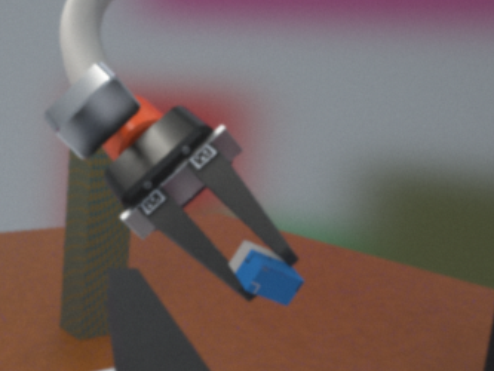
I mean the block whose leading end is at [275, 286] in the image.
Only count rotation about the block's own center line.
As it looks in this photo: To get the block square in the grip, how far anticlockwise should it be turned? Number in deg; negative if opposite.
-22

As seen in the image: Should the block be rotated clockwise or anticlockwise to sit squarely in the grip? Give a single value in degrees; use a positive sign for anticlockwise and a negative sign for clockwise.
-22

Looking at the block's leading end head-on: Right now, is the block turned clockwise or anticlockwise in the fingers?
Anticlockwise
